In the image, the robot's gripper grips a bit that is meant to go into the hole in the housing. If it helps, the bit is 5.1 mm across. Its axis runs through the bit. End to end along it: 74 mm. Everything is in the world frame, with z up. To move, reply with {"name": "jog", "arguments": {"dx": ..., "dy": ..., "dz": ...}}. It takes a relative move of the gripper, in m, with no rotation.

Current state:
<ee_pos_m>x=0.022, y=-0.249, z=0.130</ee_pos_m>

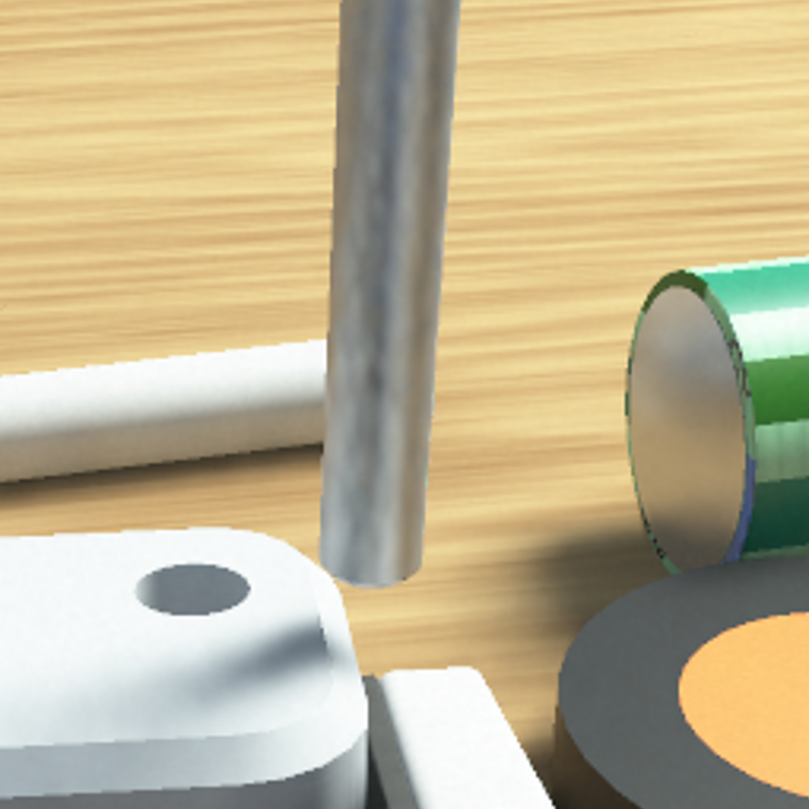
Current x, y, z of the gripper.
x=0.022, y=-0.249, z=0.130
